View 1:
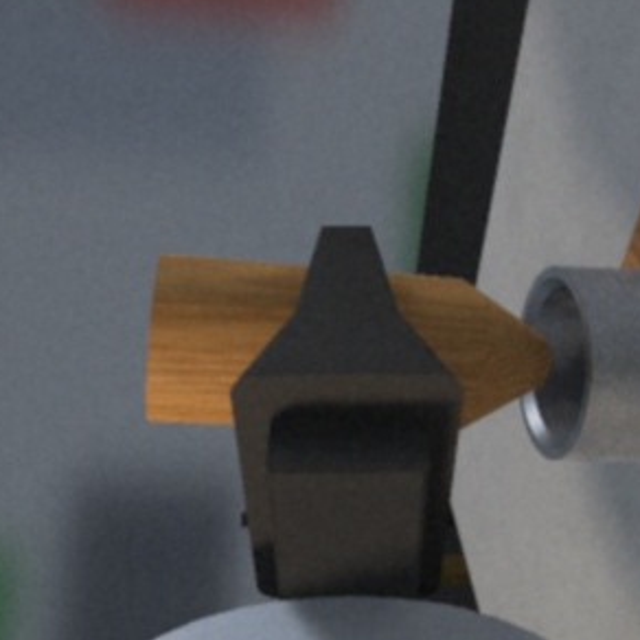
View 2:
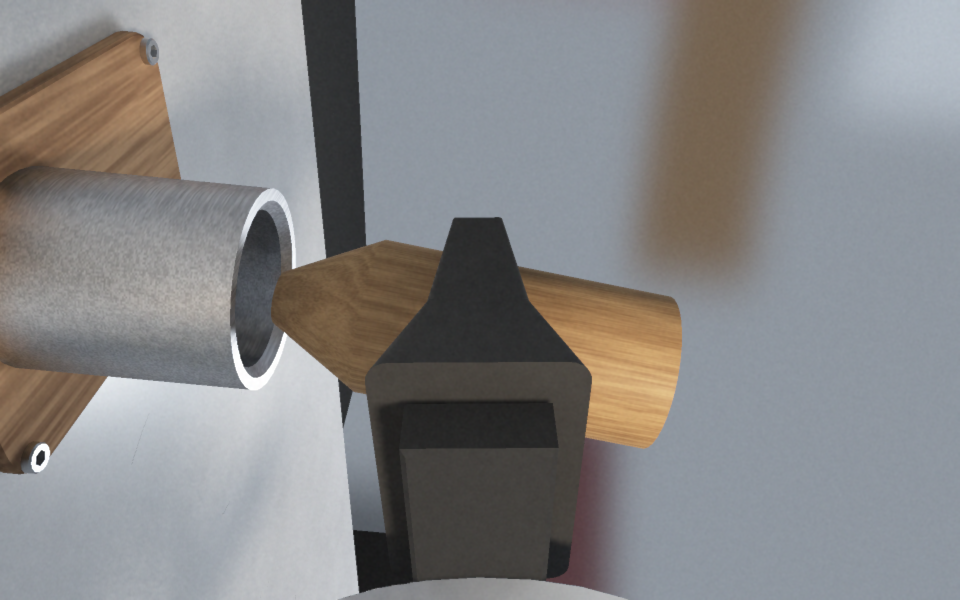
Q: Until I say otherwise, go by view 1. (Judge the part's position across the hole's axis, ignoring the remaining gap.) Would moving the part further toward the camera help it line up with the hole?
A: No
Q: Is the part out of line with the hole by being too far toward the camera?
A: Yes
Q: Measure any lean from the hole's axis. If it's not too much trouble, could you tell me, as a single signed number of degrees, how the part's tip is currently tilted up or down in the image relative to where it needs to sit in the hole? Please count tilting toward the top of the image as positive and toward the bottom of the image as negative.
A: -1.9°
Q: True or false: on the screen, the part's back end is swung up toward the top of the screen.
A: True
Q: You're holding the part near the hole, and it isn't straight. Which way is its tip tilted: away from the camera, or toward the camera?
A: away
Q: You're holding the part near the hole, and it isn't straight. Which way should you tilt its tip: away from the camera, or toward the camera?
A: toward
